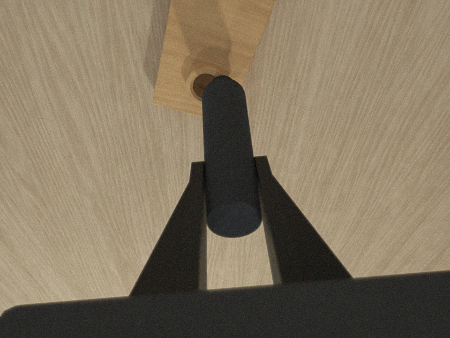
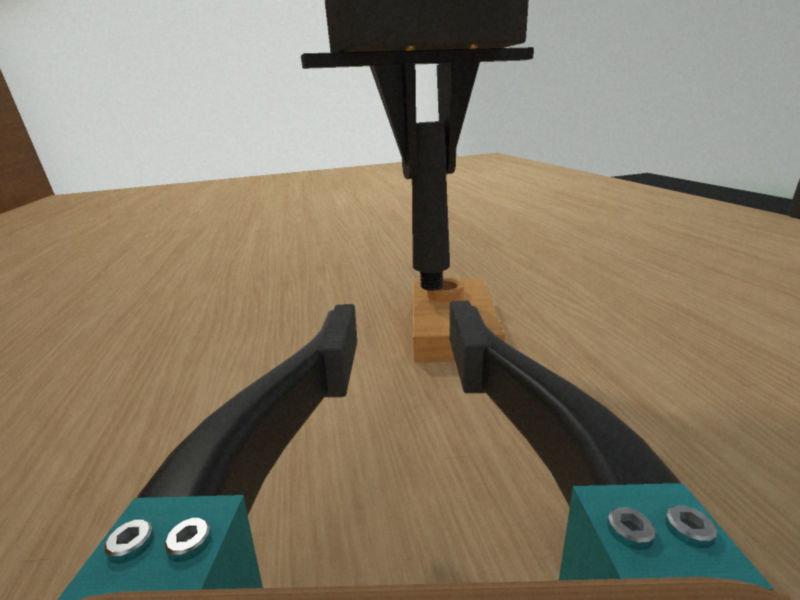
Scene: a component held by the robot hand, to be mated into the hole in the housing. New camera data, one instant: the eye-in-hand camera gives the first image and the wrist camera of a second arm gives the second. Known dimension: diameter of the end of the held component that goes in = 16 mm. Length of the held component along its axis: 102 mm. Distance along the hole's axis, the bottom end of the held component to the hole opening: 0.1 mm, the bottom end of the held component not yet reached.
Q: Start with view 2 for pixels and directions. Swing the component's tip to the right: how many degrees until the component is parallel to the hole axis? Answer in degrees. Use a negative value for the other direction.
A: 0
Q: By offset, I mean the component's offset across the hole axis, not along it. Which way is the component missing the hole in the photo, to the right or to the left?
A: It's missing it to the left.
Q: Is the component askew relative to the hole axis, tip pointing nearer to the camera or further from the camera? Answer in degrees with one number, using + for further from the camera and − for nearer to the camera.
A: 0
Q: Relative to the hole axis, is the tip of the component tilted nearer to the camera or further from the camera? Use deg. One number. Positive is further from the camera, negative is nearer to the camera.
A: 0
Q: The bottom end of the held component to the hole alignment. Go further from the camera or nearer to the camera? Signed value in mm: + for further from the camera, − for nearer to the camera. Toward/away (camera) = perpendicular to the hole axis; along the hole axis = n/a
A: +4
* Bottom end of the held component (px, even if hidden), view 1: (222, 87)
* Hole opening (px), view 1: (206, 87)
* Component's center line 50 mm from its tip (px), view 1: (226, 133)
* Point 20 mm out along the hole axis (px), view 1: (206, 103)
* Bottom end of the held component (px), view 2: (431, 286)
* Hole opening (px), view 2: (445, 283)
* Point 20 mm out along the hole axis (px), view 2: (445, 256)
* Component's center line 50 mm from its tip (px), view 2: (430, 213)
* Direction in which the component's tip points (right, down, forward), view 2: [0.06, 0.89, 0.44]
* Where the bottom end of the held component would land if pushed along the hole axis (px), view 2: (431, 286)
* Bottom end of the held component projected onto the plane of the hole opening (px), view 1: (222, 87)
